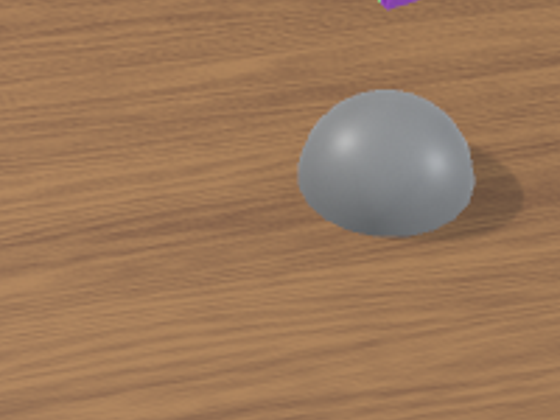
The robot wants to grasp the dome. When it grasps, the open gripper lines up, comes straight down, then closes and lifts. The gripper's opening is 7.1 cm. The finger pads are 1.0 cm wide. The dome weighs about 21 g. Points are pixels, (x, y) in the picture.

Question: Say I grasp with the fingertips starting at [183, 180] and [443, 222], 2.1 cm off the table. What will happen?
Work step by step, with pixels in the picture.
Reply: Way in: clear.
Between the pads: nothing. They close 1.9 cm to the side of it.
Answer: The fingers miss it, and close on air.
